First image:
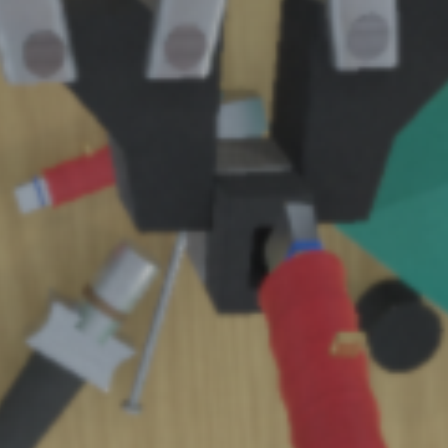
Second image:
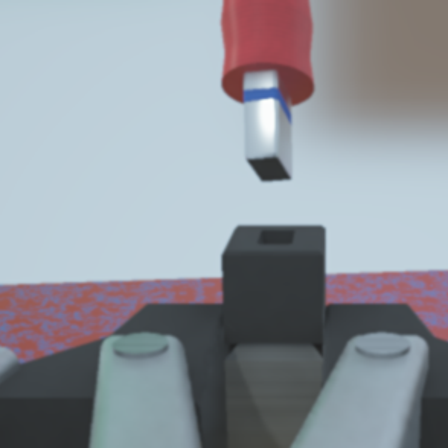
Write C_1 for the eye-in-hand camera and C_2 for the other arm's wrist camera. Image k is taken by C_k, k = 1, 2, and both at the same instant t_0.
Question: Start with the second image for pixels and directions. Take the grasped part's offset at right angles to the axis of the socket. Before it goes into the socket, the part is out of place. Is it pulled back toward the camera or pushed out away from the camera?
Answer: Pulled back

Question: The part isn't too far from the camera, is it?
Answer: No, it isn't.

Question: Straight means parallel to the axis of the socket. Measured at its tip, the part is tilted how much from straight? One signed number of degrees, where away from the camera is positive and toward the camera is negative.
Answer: -28°
